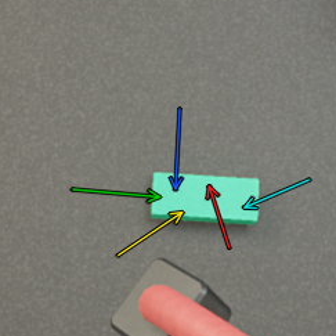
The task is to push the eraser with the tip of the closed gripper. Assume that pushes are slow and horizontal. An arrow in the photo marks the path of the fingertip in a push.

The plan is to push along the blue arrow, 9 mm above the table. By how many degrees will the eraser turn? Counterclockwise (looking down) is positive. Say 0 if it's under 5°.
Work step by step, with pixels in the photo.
The push goes from [179, 108] to [175, 189].
In the photo, it goes mostly down.
The center of mass is at [204, 198].
The push's line passes left of the center of mass.
Pushing down, left of the center of mass, turns it counterclockwise.
Answer: 23
